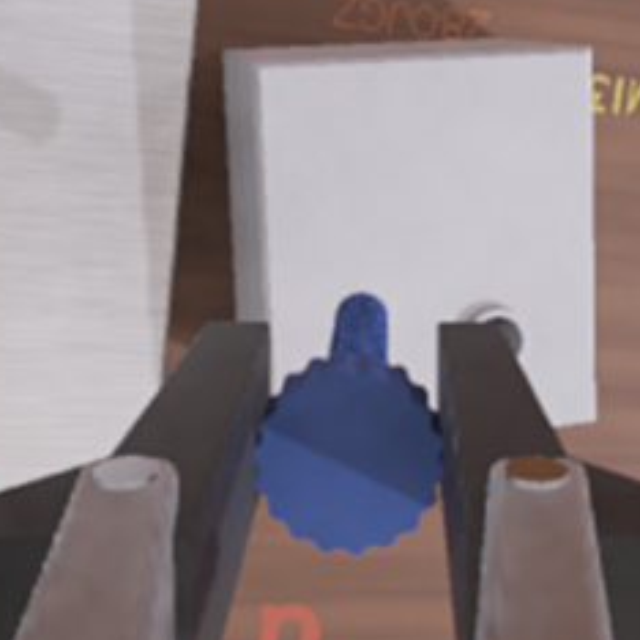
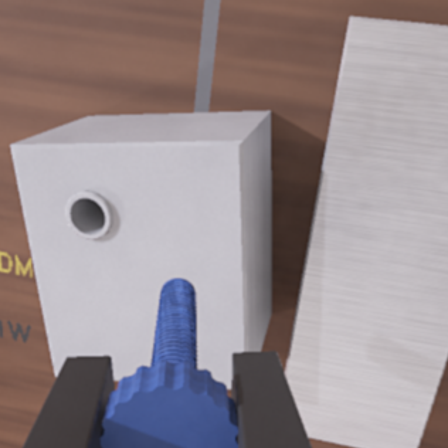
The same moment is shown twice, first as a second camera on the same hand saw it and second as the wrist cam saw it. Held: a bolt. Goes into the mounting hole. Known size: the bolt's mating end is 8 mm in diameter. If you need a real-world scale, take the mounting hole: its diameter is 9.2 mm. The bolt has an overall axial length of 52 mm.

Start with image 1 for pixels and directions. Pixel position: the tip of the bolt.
(361, 317)
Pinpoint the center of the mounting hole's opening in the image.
(497, 343)
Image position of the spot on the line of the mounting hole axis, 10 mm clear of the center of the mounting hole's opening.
(517, 361)
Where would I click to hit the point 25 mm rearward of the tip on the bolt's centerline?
(356, 374)
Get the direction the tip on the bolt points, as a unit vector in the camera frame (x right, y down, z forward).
[0.00, -0.14, 0.99]
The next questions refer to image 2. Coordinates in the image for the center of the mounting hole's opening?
(87, 216)
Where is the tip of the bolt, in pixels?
(178, 293)
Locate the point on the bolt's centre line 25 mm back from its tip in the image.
(175, 349)
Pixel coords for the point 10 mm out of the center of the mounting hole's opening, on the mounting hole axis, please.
(70, 229)
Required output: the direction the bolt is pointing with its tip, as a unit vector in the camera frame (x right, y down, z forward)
[-0.01, -0.45, 0.89]
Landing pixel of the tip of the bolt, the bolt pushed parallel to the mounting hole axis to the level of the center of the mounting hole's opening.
(196, 265)
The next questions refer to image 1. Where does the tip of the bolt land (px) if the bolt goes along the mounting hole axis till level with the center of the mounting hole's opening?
(338, 289)
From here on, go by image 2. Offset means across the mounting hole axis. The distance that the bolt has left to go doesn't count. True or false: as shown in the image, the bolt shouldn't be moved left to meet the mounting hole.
False
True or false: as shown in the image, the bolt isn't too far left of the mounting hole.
True
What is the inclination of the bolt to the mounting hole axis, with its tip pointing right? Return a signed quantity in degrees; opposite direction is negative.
-14
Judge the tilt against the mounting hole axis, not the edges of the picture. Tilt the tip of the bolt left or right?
Right
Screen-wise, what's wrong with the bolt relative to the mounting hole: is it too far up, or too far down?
It's too far down on the screen.
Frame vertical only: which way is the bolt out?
Toward the bottom
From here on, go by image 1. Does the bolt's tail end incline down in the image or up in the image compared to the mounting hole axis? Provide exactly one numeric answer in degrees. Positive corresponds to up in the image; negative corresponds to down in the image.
-1
